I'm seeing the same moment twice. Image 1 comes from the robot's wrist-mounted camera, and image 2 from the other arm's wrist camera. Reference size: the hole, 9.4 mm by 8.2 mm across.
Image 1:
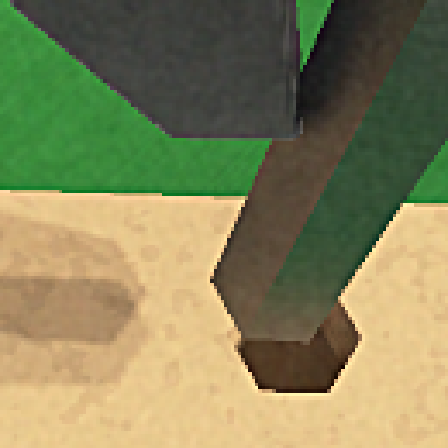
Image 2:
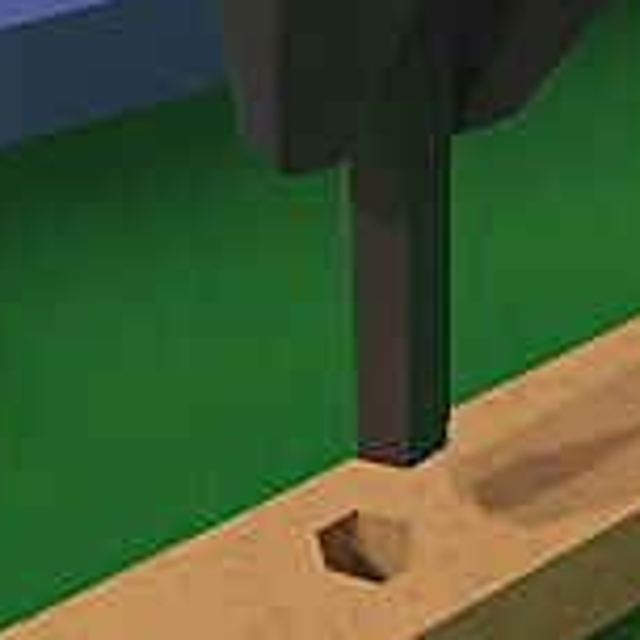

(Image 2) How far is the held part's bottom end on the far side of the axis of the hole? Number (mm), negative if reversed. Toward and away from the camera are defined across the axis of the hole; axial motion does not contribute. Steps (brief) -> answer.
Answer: Image 2: bottom at (397, 439), hole at (369, 546)
Image 1: bottom at (275, 286), hole at (295, 336)
Let g be the gap along the axis, d the offset away from image 2's camera, and s the offset to the right in image 2
s ≈ 1.3 mm
In image 2 it looks 8.8 mm out along the axis: 0.76 g + 0.65 d = 8.8
In image 1 it looks 2.9 mm out along the axis: 0.3 g - 0.76 d + 0.57 s = 2.9
Solving: g = 10.5 mm, d = 1.3 mm
So: 1.3
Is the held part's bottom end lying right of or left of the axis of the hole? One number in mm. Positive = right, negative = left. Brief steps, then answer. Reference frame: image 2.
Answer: Bottom at (397, 439), hole at (369, 546)
Gap along the axis ≈ 10.5 mm
Pushed straight in, it lands at (385, 538)
Its miss has a component of 15.7 px right
Scale that way ≈ 12.08 px/mm
Offset = 15.7 / 12.08 = 1.3 mm
So: 1.3
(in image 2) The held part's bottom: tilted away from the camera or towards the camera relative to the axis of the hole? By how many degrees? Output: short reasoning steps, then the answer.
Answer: If it were straight, the held part would be seen about 52° from end-on
It's seen about 48° from end-on
Its rear end leans 52 - 48 = 4° towards the camera, so its bottom points away from the camera
So: Away, 4°
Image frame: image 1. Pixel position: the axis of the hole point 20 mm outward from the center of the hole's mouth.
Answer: (313, 237)
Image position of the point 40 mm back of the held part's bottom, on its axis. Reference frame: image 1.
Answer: (423, 20)
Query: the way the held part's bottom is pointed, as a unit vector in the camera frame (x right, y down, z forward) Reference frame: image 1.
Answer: [-0.21, 0.26, 0.94]
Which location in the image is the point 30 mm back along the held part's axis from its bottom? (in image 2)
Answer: (394, 130)
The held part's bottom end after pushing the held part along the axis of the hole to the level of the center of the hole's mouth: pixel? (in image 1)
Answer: (268, 334)
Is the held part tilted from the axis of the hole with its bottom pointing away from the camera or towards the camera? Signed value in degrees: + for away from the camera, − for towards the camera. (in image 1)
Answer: 0
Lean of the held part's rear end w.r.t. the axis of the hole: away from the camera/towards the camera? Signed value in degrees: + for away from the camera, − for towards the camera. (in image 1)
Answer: 0
